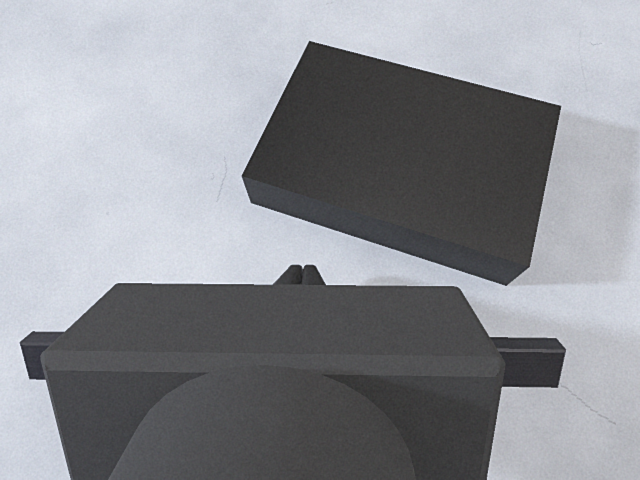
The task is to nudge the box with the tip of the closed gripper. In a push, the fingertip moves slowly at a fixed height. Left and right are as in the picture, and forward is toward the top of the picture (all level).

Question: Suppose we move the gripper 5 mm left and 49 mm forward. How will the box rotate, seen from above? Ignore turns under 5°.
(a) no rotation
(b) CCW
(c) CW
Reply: c
